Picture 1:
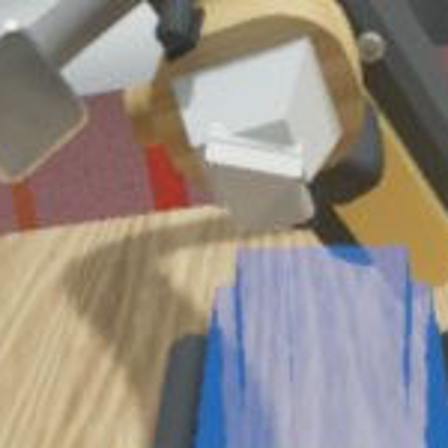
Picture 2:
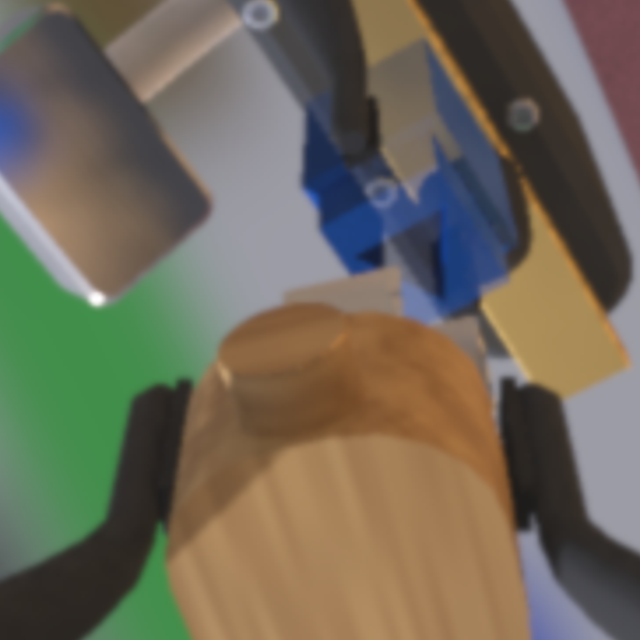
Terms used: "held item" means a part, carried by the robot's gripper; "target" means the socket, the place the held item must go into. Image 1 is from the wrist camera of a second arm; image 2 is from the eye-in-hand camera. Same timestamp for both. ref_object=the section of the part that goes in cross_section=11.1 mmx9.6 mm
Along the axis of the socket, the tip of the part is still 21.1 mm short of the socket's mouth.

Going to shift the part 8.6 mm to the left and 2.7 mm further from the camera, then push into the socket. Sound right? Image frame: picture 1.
Not yet. That move goes the wrong way. Roll the part 17 degrees anticlockwise, as seen from its tail end. Shift the part 8.6 mm to the right and 2.7 mm further from the camera. Then guide it straight in.
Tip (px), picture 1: (248,192)
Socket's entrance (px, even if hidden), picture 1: (323,310)
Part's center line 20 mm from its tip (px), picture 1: (254,125)
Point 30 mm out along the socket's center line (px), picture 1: (321,183)
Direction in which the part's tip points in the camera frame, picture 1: [-0.01, 0.54, -0.84]
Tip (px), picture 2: (349,305)
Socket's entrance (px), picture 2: (415,255)
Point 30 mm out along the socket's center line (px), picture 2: (429,405)
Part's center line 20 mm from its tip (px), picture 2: (350,423)
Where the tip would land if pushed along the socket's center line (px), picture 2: (349,209)
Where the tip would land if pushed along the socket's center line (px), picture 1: (238,283)
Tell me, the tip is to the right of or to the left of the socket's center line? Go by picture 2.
Left
